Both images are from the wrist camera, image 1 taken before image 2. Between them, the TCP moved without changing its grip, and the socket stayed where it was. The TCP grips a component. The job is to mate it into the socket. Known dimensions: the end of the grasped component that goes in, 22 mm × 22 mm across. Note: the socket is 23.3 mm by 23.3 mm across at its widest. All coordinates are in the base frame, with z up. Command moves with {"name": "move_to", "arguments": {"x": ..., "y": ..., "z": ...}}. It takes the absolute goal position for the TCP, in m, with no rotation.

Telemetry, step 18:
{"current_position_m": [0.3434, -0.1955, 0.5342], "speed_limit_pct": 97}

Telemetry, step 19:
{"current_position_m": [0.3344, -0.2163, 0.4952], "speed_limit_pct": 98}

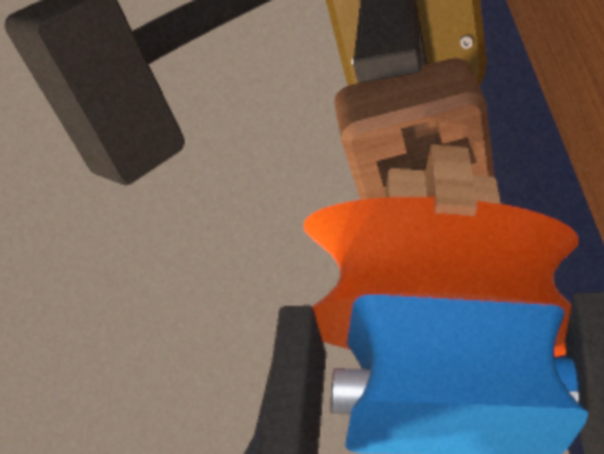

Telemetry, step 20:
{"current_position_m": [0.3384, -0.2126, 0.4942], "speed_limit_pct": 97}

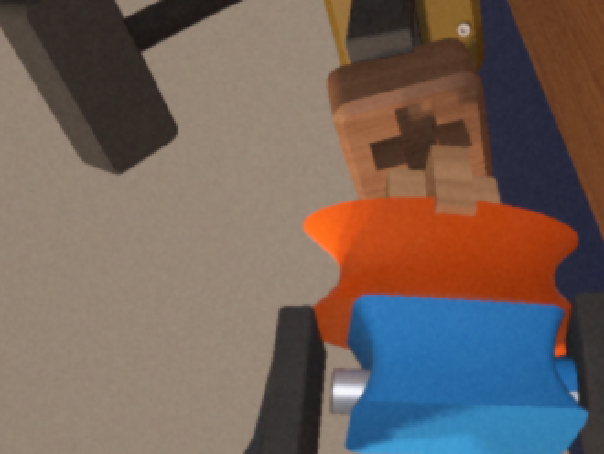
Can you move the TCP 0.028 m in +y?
{"name": "move_to", "arguments": {"x": 0.3384, "y": -0.1846, "z": 0.4942}}

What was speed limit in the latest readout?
97%

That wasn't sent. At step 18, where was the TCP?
[0.3434, -0.1955, 0.5342]
